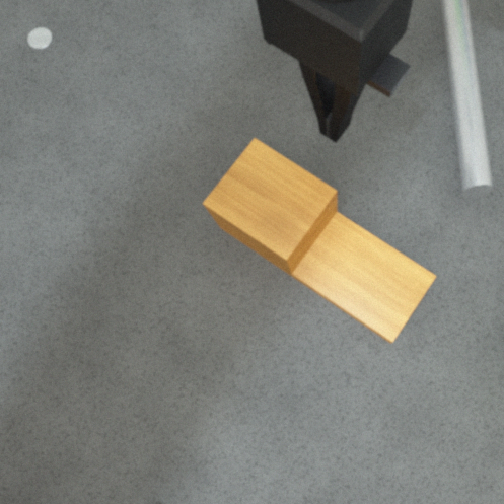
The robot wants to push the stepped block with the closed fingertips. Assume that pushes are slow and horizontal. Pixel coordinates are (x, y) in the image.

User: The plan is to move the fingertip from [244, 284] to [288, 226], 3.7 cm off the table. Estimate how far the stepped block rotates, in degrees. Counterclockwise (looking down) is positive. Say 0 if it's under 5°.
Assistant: 0

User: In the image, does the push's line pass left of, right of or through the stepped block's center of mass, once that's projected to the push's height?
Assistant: Through it

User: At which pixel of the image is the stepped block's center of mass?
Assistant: [295, 226]

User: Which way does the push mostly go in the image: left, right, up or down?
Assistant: up
